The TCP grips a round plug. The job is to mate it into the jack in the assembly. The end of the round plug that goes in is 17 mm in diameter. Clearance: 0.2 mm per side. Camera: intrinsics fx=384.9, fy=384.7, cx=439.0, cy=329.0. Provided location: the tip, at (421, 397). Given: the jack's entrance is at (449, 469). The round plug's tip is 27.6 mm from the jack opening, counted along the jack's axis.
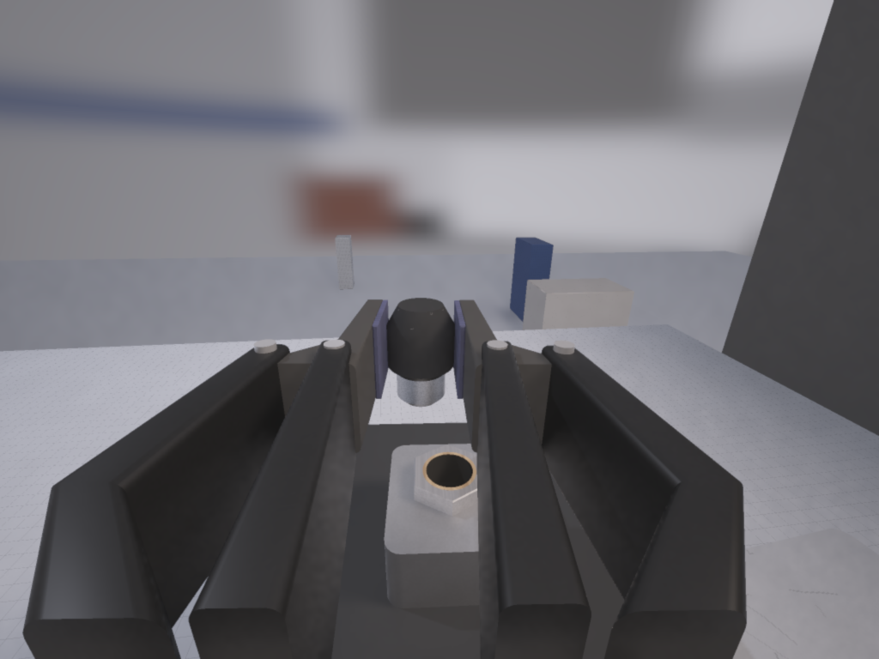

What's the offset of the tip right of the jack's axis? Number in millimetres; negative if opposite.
-10.7
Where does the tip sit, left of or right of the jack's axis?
Left
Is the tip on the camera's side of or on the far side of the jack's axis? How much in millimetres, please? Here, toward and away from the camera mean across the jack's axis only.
5.7 mm to the far side
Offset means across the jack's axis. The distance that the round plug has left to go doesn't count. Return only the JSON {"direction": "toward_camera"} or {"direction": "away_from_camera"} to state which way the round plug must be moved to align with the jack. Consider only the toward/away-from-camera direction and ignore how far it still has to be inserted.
{"direction": "toward_camera"}
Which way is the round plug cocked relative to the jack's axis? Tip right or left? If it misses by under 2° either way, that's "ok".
ok
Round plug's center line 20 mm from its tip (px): (420, 347)
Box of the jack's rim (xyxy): [426, 454, 472, 487]
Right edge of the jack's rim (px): (472, 470)
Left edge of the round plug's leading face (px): (404, 397)
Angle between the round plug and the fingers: 88°
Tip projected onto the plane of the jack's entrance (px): (421, 459)
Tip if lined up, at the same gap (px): (451, 406)
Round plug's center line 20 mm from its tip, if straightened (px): (420, 347)
